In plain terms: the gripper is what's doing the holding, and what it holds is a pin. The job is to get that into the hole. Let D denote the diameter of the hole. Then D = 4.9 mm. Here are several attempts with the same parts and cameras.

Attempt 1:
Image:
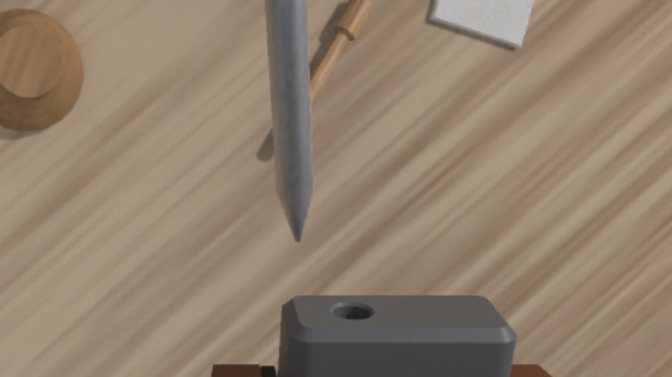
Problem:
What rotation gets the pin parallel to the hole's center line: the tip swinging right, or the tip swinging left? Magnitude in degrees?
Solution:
left, 6 degrees
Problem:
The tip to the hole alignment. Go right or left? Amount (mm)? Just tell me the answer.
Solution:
right, 7.6 mm
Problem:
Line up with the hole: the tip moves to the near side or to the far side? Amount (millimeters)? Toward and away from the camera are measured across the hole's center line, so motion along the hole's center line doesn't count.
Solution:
near side, 0.3 mm
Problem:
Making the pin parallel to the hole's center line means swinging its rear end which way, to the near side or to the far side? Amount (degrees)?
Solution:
far side, 7 degrees
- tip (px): (297, 241)

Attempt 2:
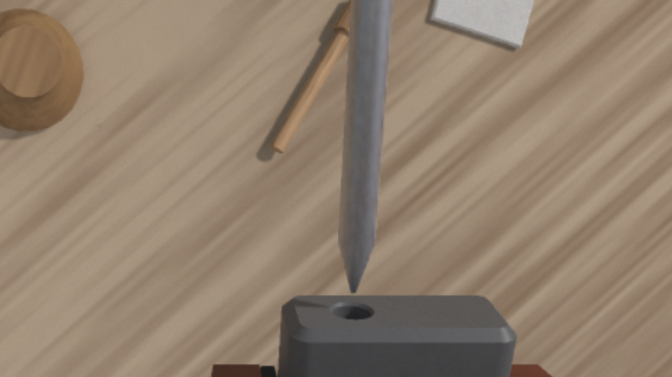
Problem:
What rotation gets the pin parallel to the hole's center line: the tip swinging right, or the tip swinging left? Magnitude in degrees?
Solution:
left, 2 degrees
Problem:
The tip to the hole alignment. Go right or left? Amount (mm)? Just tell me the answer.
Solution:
right, 0.1 mm
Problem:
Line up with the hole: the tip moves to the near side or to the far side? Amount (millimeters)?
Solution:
near side, 0.1 mm
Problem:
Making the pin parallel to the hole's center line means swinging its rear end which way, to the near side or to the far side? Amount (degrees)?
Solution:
far side, 2 degrees
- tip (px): (353, 292)

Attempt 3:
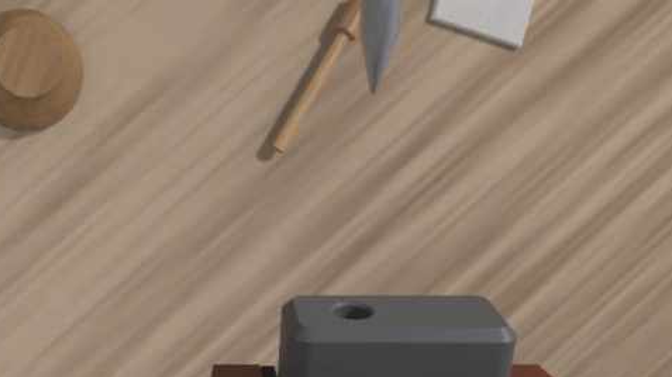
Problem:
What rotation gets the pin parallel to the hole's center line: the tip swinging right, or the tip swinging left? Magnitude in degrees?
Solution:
0 degrees
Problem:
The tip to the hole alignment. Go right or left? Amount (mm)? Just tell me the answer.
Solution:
0.0 mm
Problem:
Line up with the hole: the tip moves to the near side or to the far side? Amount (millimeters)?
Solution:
0.0 mm
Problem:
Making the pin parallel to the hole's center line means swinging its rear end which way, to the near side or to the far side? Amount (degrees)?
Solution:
0 degrees
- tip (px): (373, 93)
